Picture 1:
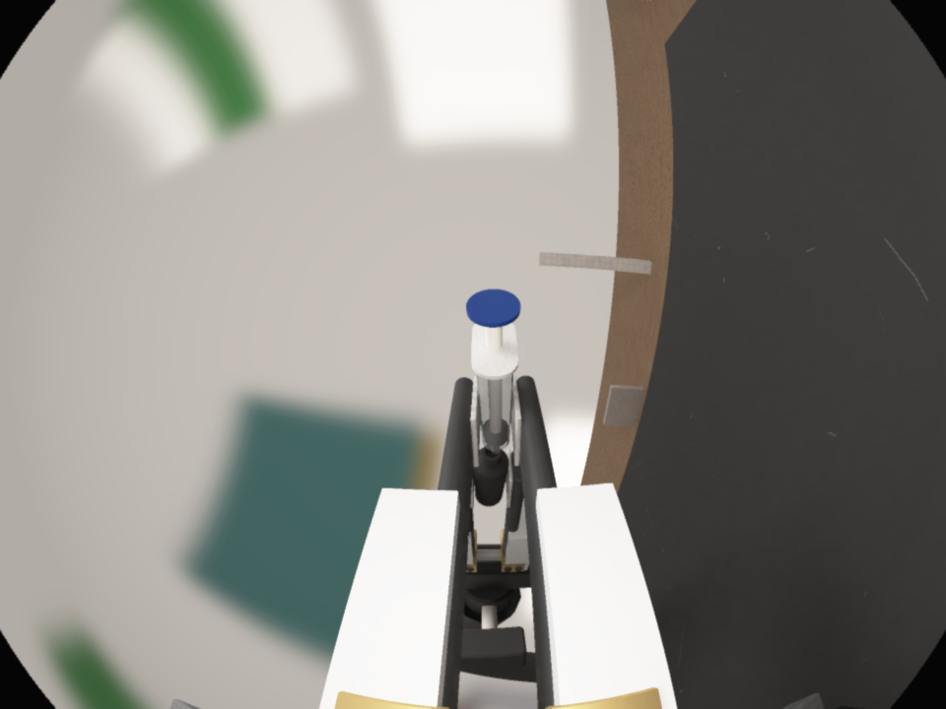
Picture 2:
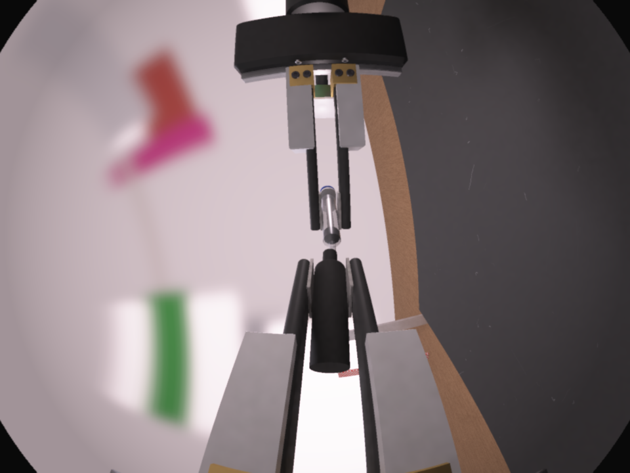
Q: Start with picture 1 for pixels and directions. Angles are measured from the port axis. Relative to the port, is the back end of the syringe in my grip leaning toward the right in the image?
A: No
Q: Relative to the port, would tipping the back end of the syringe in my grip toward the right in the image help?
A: Yes
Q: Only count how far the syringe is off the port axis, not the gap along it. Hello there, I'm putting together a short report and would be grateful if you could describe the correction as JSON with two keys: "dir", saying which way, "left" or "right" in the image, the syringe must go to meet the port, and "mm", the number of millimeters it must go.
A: {"dir": "left", "mm": 1.9}
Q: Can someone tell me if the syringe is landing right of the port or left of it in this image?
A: It's landing right of it.
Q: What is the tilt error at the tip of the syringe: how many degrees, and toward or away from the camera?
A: 3° toward the camera
